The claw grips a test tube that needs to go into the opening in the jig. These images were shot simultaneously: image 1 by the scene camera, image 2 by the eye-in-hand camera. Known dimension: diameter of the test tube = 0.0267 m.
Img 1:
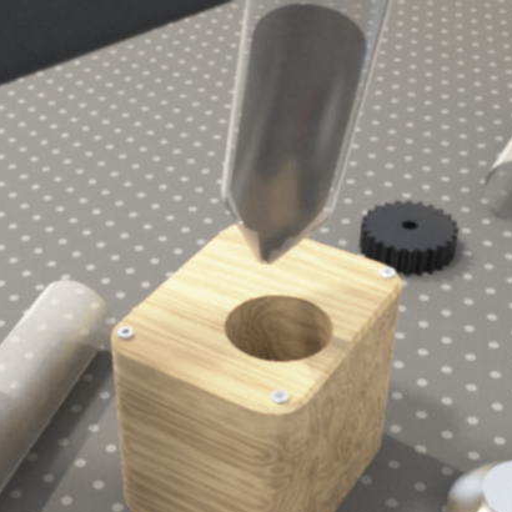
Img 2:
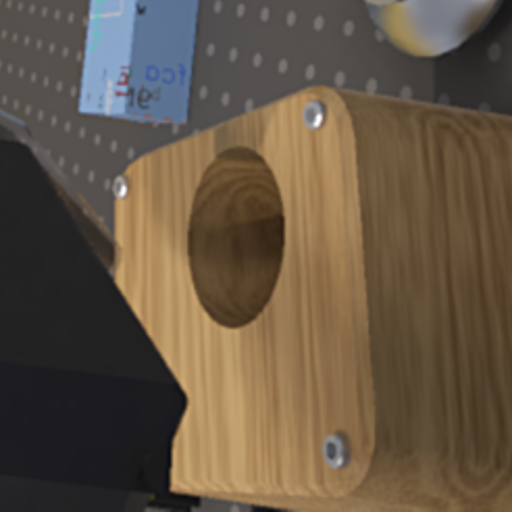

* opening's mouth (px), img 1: [278, 327]
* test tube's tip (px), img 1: [266, 254]
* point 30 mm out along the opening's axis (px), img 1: [283, 229]
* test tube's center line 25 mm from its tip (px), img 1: [279, 189]
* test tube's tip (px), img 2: [107, 261]
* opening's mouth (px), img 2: [233, 236]
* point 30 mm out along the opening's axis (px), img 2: [44, 205]
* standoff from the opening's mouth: 1.84 cm
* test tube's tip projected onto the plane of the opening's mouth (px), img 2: [222, 280]
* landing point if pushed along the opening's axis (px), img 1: [264, 312]

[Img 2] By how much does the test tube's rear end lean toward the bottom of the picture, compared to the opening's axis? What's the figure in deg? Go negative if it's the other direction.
-16.4

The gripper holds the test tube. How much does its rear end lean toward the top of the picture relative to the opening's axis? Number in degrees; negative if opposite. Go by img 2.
+16.4

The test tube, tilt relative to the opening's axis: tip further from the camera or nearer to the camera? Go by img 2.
further

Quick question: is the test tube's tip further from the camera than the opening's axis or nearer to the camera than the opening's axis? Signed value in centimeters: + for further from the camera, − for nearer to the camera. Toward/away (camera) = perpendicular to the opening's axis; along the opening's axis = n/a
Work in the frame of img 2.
+0.21

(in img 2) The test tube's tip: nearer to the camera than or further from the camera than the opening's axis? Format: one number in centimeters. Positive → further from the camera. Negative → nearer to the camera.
+0.21
